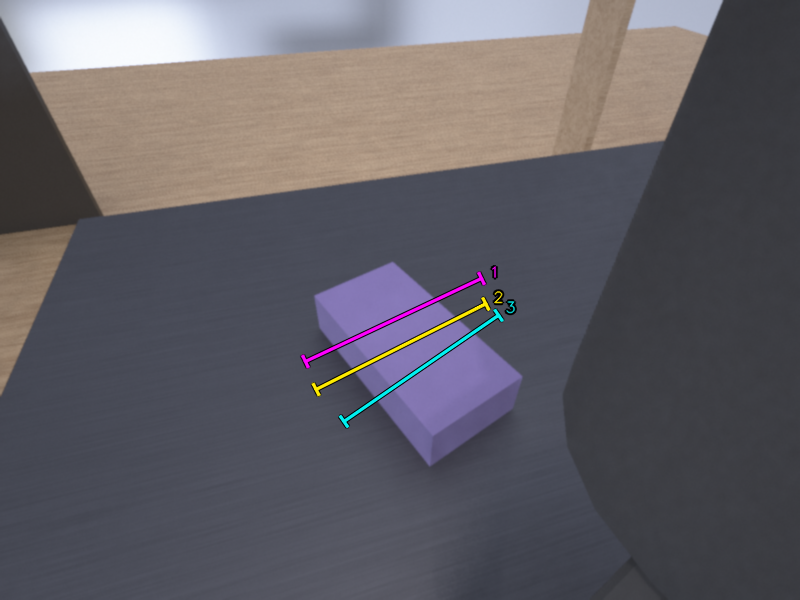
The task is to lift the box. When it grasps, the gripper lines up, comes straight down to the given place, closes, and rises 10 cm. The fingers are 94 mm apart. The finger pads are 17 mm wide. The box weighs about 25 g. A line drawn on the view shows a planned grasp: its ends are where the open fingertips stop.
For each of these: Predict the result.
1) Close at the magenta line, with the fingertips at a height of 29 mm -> The fingers miss it, and close on air.
